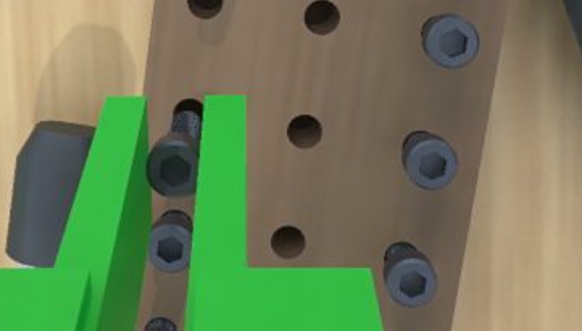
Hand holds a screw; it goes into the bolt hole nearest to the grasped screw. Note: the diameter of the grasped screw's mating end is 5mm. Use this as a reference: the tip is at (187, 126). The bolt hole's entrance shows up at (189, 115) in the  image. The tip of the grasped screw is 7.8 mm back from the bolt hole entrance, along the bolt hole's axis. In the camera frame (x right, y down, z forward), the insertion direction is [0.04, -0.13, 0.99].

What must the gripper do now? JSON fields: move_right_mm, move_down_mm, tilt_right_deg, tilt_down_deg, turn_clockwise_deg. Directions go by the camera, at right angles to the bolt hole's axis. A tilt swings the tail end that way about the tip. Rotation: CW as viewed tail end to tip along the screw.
{"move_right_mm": 0.0, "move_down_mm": 0.0, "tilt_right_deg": 0, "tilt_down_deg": 0, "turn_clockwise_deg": 0}
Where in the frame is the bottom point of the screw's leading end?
(187, 141)
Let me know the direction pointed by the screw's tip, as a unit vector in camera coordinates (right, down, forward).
[0.04, -0.14, 0.99]
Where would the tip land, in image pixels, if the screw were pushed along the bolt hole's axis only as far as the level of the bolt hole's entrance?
(190, 115)
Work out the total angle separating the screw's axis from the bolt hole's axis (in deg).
0°
